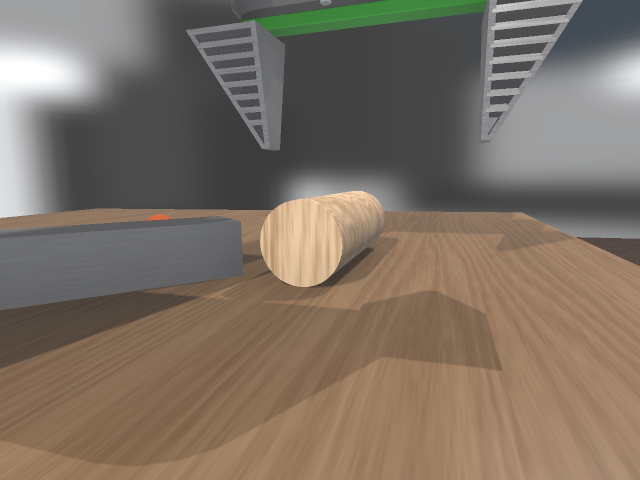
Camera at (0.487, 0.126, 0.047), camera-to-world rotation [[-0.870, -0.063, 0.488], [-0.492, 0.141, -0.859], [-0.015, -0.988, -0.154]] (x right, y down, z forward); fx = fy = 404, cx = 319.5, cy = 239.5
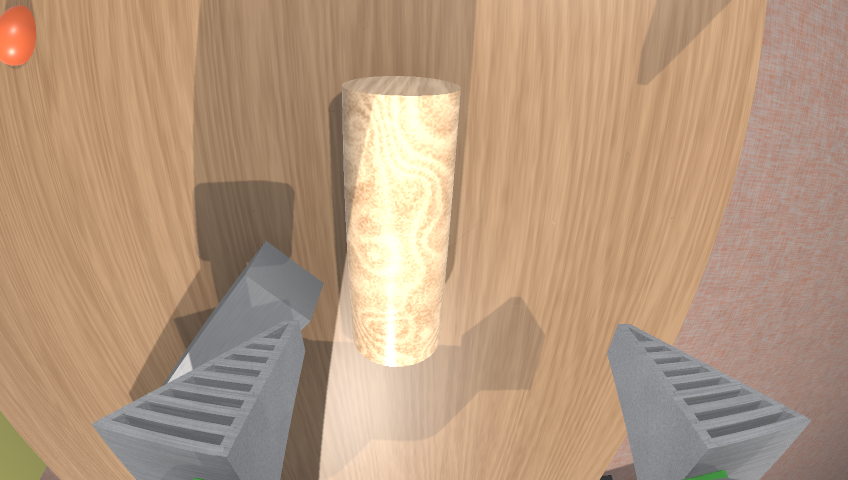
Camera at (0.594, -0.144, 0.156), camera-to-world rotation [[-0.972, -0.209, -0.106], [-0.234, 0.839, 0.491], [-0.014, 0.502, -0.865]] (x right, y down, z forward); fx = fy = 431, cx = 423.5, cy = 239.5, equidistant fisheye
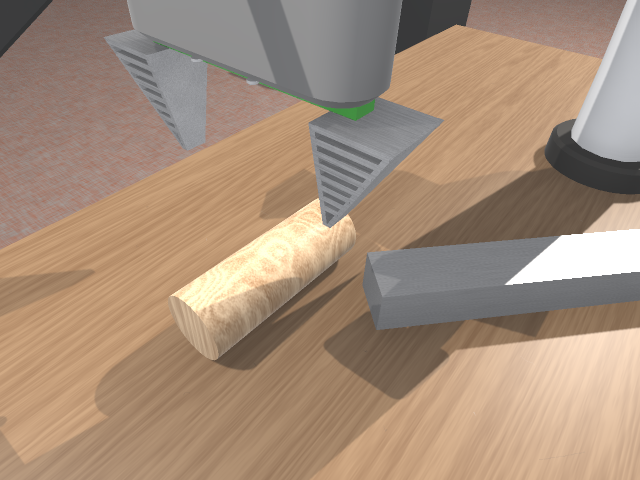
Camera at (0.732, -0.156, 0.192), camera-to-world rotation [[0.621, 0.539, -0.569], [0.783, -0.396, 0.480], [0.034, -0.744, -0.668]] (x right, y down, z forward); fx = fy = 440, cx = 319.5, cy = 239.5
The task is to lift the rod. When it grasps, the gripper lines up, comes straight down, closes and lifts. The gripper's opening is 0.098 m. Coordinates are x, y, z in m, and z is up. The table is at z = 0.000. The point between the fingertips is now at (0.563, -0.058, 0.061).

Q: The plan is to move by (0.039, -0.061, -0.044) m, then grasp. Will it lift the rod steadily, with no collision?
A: Yes

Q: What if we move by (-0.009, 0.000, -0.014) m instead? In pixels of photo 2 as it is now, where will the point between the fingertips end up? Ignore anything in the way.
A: (485, 317)

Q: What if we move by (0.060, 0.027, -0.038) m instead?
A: (293, 294)

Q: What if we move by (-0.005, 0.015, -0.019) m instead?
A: (460, 336)

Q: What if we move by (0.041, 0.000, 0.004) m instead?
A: (325, 324)

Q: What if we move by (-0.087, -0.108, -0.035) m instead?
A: (763, 74)

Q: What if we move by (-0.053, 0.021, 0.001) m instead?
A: (583, 404)

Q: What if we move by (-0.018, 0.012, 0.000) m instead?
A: (502, 376)
